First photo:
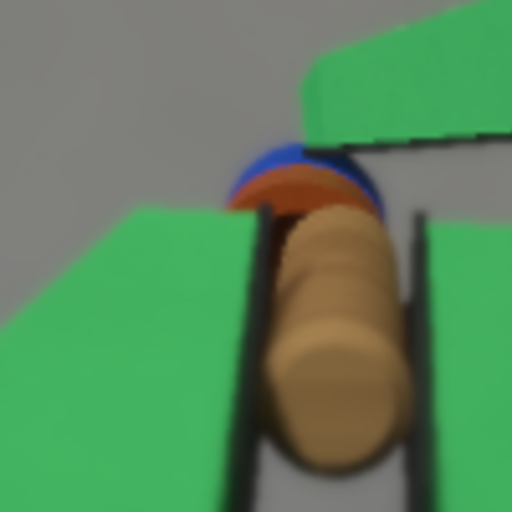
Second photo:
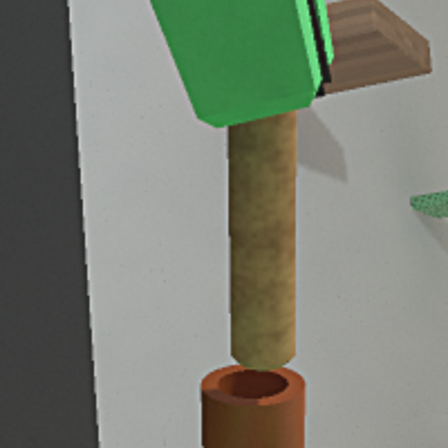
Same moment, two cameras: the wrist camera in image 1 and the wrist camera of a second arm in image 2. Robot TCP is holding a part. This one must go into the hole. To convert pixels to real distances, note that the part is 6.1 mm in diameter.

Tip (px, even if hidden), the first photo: [340, 262]
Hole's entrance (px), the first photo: [298, 276]
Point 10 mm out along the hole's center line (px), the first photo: [293, 304]
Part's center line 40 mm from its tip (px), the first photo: [334, 401]
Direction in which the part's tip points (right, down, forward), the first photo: [0.04, 0.07, 1.00]
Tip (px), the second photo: [263, 360]
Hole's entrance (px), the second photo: [252, 383]
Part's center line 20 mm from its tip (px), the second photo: [262, 153]
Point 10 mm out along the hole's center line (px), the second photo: [251, 286]
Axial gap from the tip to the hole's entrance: 3 mm
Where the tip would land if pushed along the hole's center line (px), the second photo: [263, 394]
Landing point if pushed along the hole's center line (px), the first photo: [340, 253]
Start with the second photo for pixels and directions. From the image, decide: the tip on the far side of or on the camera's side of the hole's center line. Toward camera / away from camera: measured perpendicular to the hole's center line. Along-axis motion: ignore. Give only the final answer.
Camera's side
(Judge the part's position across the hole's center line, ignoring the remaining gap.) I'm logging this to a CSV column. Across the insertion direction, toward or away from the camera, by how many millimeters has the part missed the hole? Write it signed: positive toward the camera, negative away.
2
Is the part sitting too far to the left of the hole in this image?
No
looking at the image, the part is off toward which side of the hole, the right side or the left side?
the right side
